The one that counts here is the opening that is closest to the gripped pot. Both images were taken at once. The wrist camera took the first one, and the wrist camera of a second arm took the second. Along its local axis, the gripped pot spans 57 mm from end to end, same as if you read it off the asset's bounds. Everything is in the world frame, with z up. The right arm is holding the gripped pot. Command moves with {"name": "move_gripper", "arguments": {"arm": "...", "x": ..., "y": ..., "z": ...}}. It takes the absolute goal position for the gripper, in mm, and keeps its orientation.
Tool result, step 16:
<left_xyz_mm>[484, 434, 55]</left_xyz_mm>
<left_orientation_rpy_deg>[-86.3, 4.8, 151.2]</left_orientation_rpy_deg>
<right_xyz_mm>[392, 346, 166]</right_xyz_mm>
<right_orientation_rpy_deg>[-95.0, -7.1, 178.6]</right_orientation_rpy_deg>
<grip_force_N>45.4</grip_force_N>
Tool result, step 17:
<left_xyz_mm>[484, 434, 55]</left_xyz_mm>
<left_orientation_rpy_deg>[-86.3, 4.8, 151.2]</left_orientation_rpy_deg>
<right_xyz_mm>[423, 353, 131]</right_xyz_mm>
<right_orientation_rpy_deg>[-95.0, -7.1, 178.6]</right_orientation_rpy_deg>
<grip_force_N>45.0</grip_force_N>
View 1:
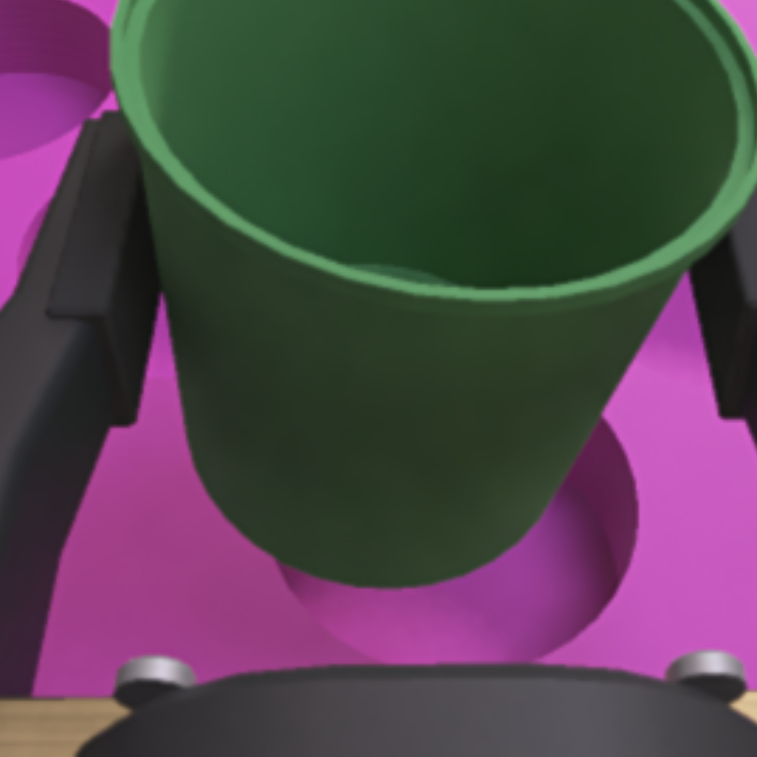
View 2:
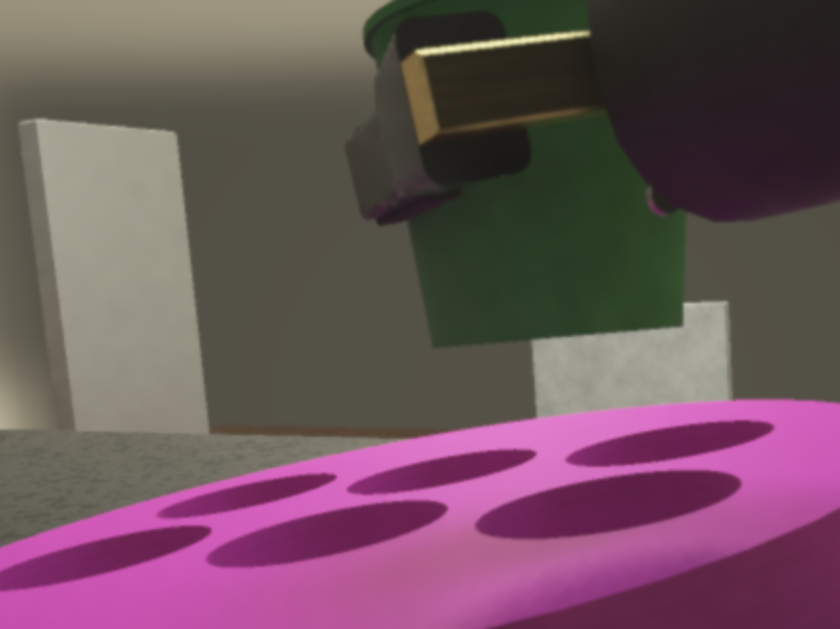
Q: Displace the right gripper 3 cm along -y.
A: {"name": "move_gripper", "arguments": {"arm": "right", "x": 423, "y": 323, "z": 131}}
